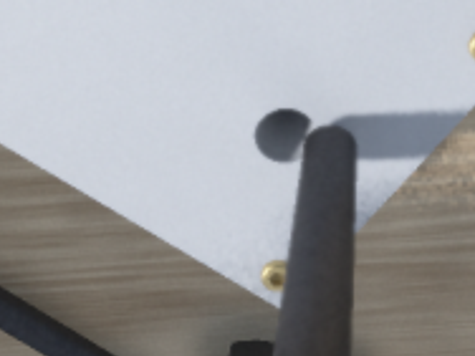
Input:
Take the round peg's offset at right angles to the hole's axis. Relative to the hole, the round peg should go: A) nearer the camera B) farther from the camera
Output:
A

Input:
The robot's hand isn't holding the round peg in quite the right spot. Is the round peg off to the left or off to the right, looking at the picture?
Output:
It's off to the right.

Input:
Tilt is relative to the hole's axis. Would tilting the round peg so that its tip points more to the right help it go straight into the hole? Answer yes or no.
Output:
no

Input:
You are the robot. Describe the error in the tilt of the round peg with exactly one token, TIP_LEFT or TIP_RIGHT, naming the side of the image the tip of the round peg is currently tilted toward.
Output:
TIP_RIGHT

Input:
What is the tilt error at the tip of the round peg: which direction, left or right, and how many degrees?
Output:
Right, 7°
